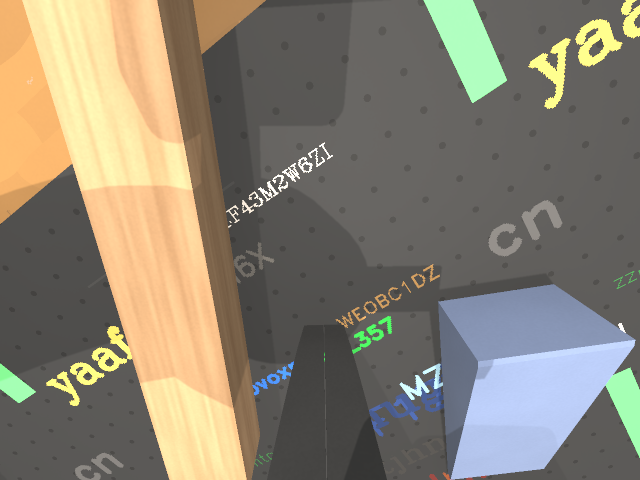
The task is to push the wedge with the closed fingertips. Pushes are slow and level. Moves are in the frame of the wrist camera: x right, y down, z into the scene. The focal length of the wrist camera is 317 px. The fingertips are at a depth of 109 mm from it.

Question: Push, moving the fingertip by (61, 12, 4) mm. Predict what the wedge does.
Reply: It slides, and turns clockwise by about 20° (seen from above).

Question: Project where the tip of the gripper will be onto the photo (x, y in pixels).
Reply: (494, 361)

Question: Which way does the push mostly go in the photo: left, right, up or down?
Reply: right

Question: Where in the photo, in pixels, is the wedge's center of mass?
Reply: (509, 387)

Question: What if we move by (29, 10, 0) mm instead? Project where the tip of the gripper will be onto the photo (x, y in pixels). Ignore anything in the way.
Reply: (407, 360)
